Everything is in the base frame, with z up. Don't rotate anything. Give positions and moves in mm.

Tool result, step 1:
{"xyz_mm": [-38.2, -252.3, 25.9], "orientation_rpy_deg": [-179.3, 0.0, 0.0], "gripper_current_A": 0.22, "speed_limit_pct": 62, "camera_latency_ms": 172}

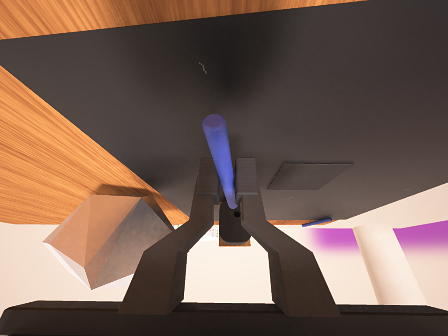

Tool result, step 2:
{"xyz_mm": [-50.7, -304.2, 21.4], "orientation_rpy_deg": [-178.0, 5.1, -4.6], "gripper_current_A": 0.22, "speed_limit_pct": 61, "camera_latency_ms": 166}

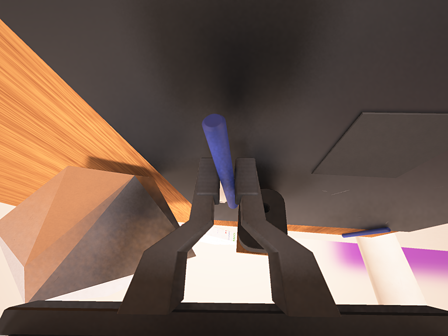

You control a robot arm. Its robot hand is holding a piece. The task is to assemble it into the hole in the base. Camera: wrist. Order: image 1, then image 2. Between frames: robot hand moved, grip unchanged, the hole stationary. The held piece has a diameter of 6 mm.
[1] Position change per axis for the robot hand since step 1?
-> [-12.5, -51.9, -4.5]
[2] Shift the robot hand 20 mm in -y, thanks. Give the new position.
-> [-50.7, -324.2, 21.4]
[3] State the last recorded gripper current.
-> 0.22 A
